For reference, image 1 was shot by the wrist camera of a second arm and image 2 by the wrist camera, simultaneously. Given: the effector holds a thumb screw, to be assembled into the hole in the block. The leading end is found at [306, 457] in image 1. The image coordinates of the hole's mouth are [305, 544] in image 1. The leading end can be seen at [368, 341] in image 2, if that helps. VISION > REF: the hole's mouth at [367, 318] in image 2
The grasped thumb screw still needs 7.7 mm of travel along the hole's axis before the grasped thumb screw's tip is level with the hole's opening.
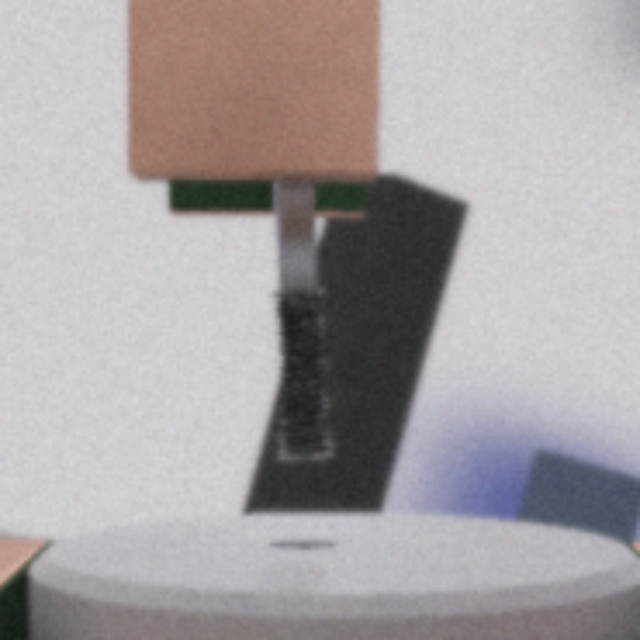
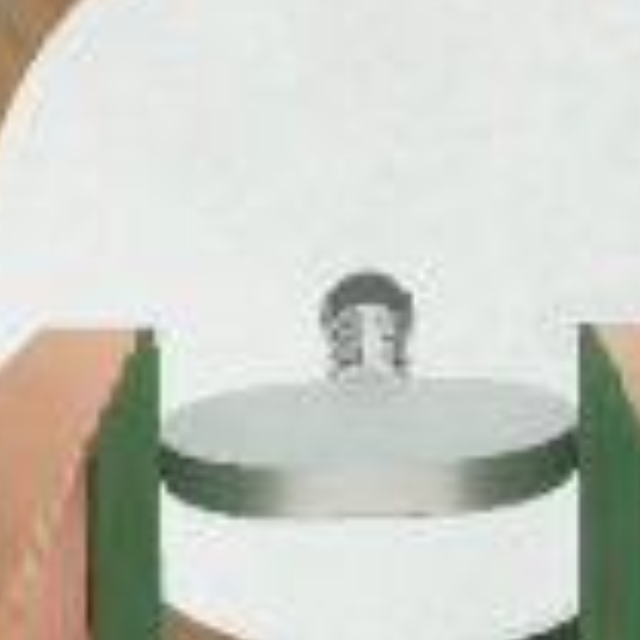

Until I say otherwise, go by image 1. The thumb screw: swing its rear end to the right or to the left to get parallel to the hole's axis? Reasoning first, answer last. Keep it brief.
Leading end at [306, 457]
20 mm back along its center line: [294, 230]
If it were straight, that would be at [305, 229]
The difference has a component of 11.6 px to the left
At about 11.39 px/mm, that's 11.6 / 11.39 = 1.0 mm
Its rear end leans asin(1.0 / 20) = 3° that way, so its leading end points to the right
=> Right

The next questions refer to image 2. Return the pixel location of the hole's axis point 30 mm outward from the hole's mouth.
[368, 428]

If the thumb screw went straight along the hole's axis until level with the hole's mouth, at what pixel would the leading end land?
[367, 316]

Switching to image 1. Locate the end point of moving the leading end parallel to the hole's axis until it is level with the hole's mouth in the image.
[306, 544]
